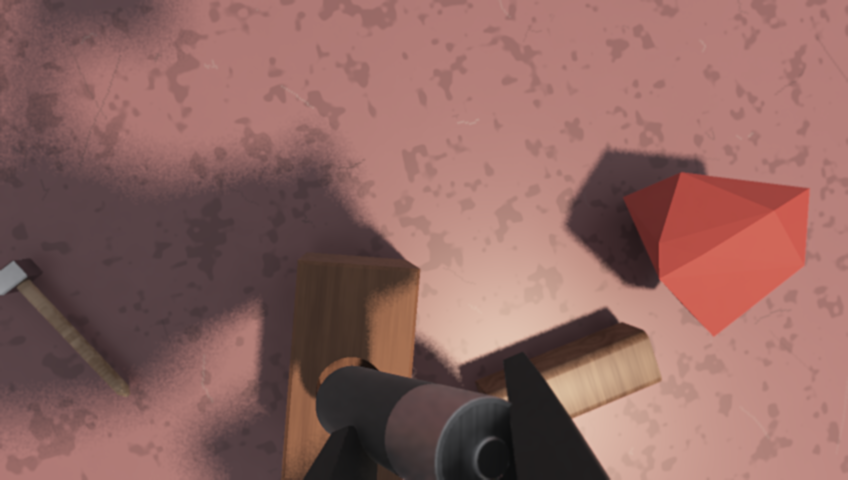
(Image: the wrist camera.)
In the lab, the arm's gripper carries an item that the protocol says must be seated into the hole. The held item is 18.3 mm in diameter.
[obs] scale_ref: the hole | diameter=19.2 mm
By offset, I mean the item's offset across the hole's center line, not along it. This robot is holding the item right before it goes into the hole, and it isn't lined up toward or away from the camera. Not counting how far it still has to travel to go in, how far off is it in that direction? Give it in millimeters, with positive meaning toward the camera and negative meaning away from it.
+1 mm

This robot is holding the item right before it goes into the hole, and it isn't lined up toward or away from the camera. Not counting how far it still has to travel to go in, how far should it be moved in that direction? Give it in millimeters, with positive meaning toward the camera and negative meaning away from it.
-1 mm
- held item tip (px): (349, 401)
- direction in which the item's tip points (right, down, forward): [-0.45, 0.11, 0.89]

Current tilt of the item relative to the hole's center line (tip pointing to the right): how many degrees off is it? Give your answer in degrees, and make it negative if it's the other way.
-19

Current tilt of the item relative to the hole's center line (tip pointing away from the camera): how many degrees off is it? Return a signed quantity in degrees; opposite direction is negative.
9

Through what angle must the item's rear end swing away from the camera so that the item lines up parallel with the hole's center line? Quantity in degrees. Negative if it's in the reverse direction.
9
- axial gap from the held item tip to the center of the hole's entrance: 1.2 cm
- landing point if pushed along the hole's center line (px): (349, 388)
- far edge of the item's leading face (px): (352, 438)
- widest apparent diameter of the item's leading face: 74 px
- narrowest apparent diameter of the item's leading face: 66 px
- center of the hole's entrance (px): (350, 391)
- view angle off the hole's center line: 17°
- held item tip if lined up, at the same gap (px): (351, 405)
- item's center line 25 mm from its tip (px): (387, 417)
